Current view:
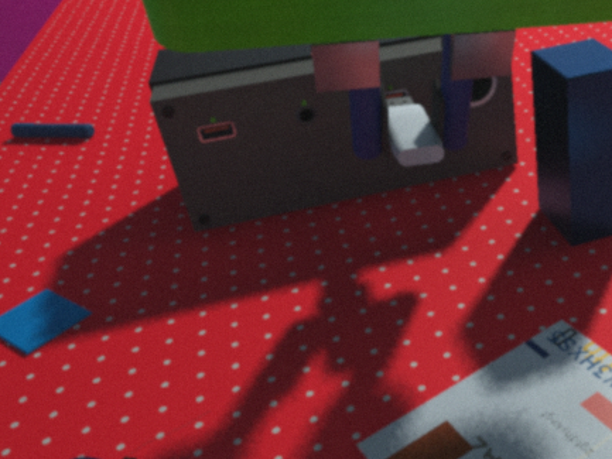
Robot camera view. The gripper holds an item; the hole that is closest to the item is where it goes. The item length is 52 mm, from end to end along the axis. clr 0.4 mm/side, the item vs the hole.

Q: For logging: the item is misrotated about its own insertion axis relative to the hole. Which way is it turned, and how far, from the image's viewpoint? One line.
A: clockwise 4.9 degrees
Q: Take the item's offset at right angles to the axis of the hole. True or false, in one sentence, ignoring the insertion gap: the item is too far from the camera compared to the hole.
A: False, it is not too far from the camera.
